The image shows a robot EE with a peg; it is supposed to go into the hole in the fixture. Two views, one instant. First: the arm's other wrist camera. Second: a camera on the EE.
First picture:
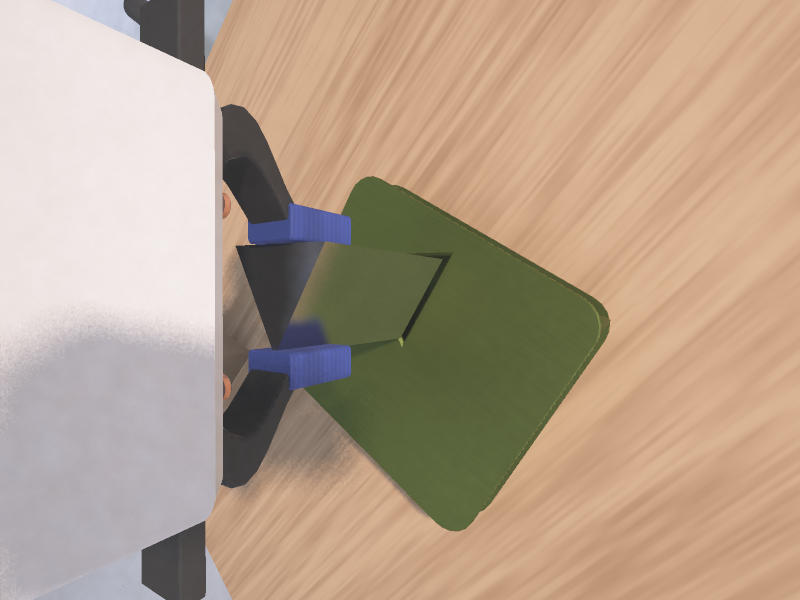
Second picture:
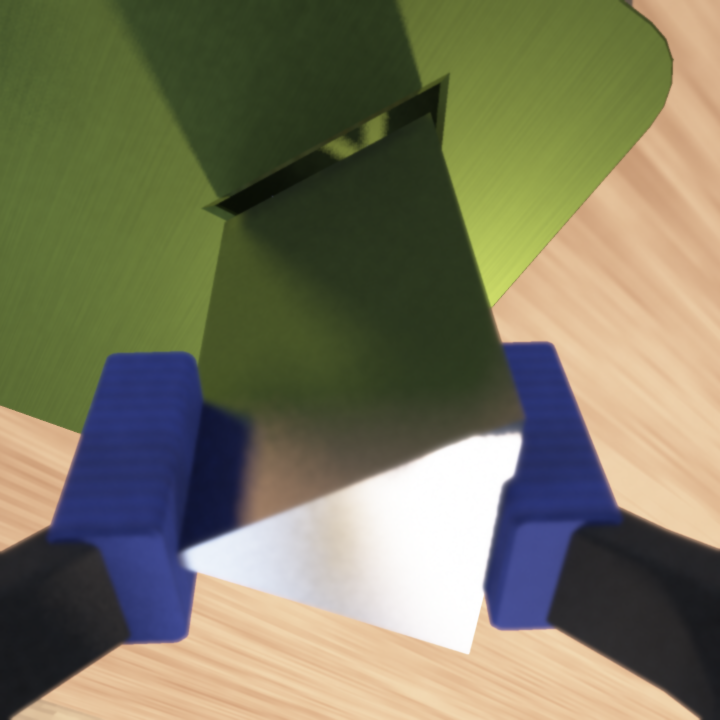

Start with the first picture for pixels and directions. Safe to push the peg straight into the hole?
Not yet. Shift the peg 0.9 mm away from the camera. Then slide it straight in.
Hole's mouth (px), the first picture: (403, 284)
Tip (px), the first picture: (401, 286)
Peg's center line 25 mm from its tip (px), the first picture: (361, 284)
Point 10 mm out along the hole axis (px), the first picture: (389, 284)
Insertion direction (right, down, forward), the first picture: [0.55, 0.00, 0.84]
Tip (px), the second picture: (355, 222)
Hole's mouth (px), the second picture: (357, 208)
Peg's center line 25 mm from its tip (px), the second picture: (363, 316)
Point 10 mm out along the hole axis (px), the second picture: (360, 241)
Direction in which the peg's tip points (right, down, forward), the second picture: [-0.04, -0.64, 0.77]
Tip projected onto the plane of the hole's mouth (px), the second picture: (354, 213)
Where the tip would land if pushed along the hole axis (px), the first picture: (405, 286)
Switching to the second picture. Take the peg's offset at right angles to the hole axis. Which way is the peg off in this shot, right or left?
It's off to the left.
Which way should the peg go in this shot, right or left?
It should go right.
